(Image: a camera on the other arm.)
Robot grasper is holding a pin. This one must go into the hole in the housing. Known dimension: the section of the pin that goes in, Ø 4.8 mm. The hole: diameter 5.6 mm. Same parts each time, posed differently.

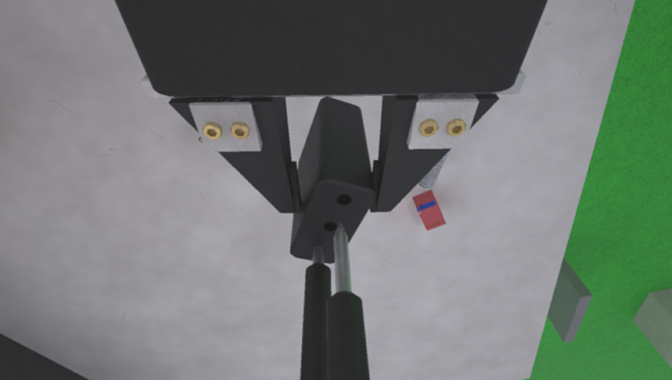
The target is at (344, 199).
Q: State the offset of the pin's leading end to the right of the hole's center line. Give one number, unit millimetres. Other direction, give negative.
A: -2.0
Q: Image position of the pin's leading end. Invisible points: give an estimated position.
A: (339, 222)
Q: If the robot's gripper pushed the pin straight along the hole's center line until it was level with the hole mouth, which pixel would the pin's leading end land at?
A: (339, 206)

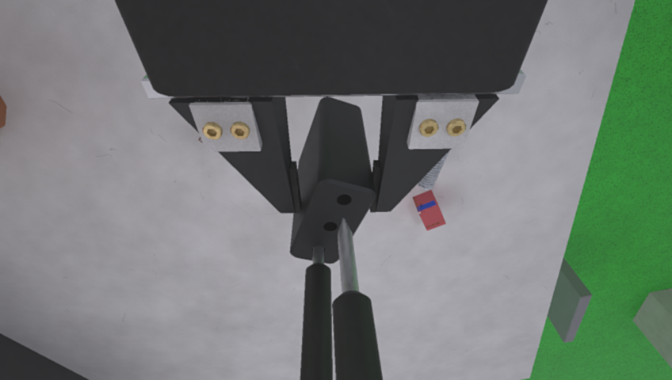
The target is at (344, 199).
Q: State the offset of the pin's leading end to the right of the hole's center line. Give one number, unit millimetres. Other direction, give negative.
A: -0.7
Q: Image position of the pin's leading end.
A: (343, 218)
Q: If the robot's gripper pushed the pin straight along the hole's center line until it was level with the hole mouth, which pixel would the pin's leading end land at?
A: (341, 194)

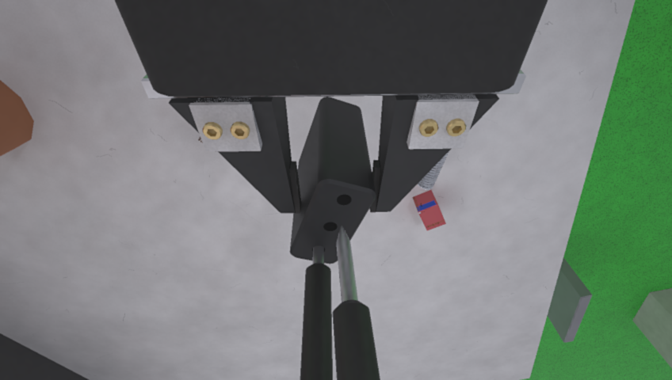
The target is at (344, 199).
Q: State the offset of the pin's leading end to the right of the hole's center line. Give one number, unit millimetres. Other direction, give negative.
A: -1.4
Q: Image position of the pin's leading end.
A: (341, 226)
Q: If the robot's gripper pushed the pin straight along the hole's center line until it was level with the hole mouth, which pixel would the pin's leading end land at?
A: (340, 203)

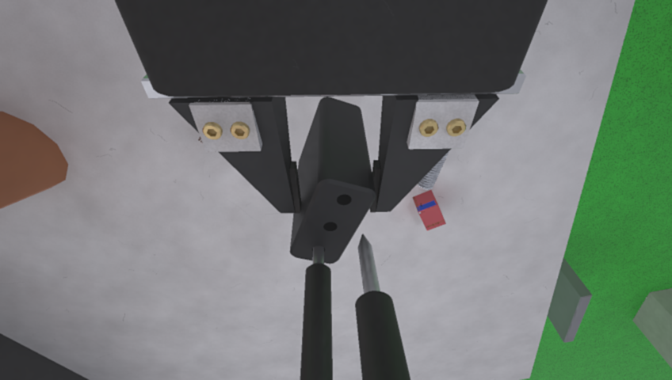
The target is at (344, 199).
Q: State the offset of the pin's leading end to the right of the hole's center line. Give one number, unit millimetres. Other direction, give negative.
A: 5.6
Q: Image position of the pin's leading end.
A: (362, 234)
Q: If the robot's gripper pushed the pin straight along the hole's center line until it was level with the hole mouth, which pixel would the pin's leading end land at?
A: (360, 210)
